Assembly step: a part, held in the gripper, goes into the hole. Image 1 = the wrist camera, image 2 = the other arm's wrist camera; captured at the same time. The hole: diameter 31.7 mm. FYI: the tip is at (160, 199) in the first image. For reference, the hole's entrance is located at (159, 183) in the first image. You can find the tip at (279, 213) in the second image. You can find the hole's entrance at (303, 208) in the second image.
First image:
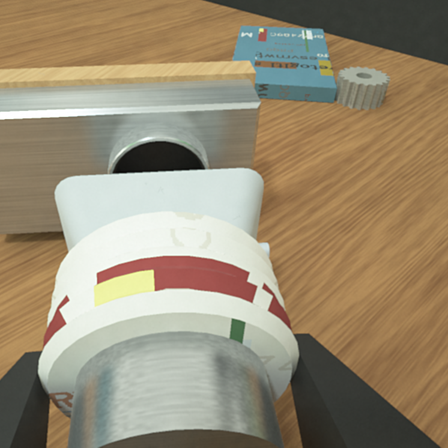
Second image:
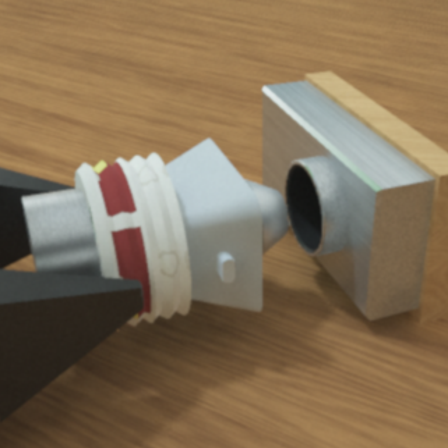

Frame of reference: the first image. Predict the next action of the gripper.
It's lined up and straight, so push it straight in.
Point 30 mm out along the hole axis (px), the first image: (163, 241)
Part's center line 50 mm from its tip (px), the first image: (168, 323)
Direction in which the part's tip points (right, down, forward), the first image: [-0.07, -0.65, 0.76]
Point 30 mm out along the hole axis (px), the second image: (225, 223)
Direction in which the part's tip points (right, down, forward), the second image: [0.90, -0.18, 0.39]
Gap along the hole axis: 9 mm
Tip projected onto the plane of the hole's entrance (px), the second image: (303, 208)
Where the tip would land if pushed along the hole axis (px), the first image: (159, 183)
